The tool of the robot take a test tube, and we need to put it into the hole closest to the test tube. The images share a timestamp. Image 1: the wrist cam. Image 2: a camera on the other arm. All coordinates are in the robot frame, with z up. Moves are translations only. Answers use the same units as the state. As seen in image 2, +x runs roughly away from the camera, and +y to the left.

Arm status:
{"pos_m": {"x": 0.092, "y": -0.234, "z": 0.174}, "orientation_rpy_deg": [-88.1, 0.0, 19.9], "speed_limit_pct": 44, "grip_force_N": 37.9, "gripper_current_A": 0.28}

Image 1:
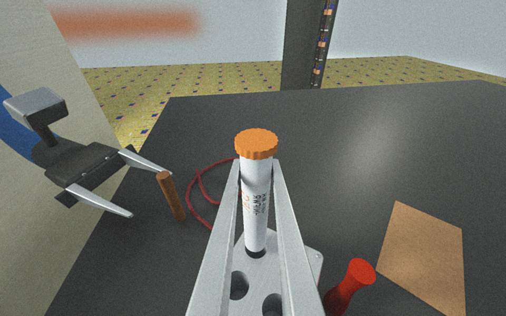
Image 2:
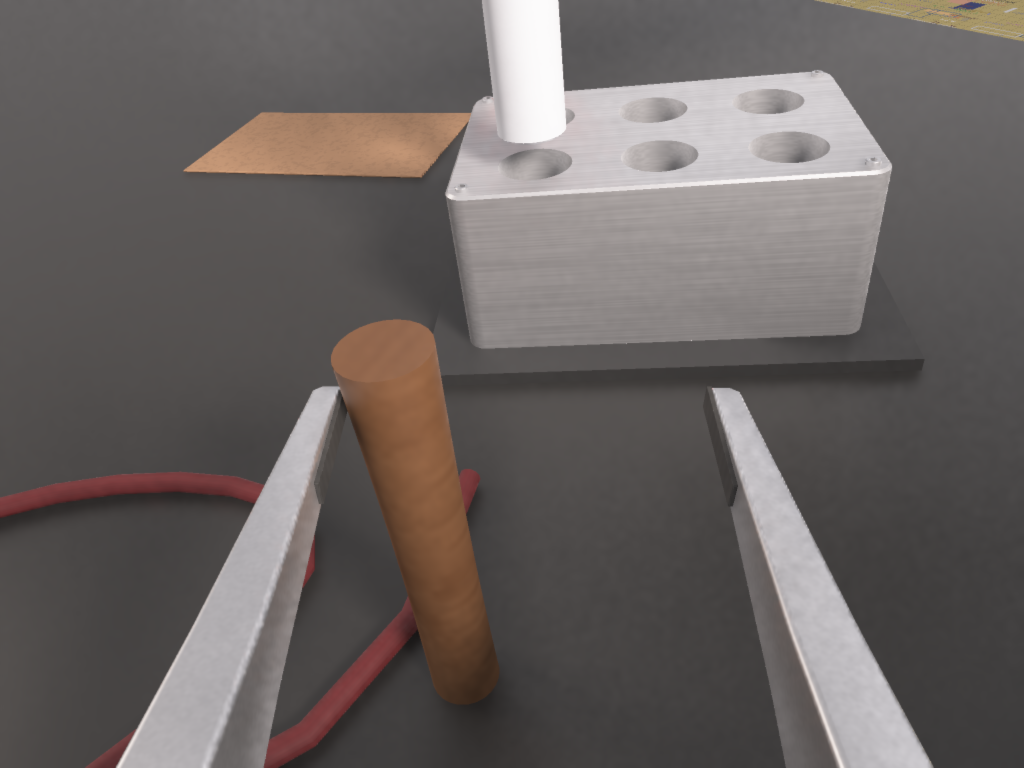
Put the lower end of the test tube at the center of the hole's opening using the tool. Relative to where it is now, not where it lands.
{"x": 0.001, "y": 0.000, "z": -0.011}
